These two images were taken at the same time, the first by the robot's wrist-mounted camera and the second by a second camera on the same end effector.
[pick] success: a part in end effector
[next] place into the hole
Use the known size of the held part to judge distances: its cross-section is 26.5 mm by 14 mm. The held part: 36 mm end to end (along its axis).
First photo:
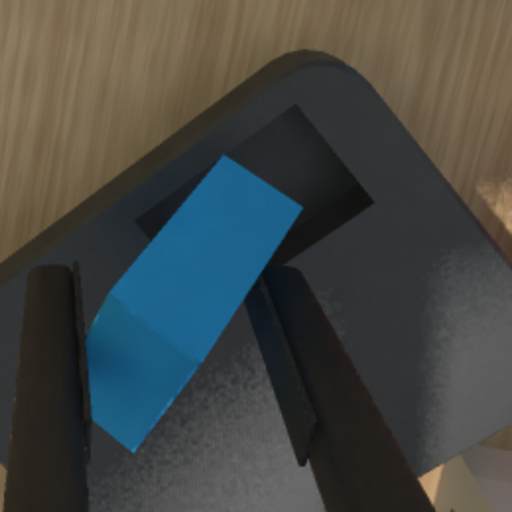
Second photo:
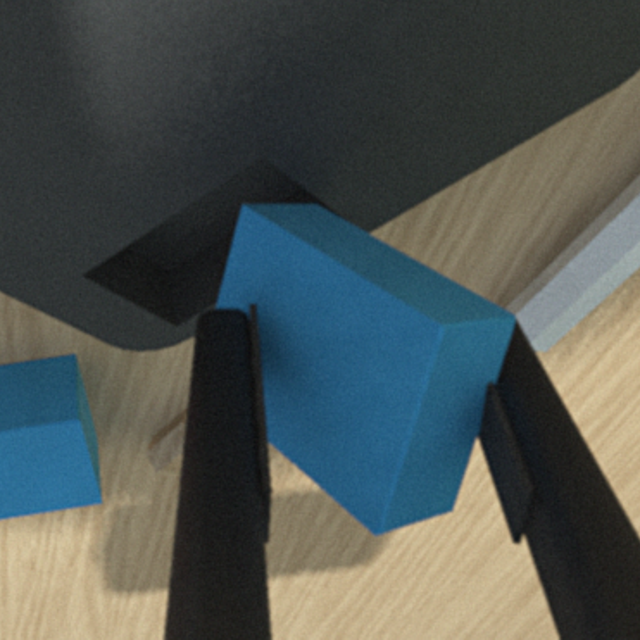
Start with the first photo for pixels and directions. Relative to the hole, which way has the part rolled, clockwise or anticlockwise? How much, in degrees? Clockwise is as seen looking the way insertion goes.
25 deg anticlockwise
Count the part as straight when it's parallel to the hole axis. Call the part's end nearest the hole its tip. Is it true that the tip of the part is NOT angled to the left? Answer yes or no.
yes
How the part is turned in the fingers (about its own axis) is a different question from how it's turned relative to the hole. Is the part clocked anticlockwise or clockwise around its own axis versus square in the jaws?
clockwise
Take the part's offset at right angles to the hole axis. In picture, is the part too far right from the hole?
No
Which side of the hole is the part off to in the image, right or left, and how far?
Left, 4.4 mm
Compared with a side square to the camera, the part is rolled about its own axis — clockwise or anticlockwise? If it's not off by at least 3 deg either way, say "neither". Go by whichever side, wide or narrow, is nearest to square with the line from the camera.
neither
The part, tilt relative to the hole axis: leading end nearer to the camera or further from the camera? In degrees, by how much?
10 deg nearer
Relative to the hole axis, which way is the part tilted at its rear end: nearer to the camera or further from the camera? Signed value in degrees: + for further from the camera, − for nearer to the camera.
+10
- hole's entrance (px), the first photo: (251, 212)
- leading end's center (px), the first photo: (230, 230)
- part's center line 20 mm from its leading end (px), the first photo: (173, 306)
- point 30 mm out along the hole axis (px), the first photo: (277, 282)
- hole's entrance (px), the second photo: (216, 249)
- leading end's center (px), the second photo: (255, 289)
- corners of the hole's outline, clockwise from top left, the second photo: (81, 275), (263, 156), (350, 223), (176, 326)
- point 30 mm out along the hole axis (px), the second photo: (253, 437)
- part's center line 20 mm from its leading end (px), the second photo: (354, 359)
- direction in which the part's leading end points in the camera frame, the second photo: [-0.58, -0.30, 0.76]
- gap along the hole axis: 8.3 mm
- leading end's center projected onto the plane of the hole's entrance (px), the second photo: (245, 243)
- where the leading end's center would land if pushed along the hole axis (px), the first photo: (225, 214)
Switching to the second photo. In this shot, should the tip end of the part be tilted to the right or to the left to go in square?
It should be tilted to the right.
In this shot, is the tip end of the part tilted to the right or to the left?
It's tilted to the left.
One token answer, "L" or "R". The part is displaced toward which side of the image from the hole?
R
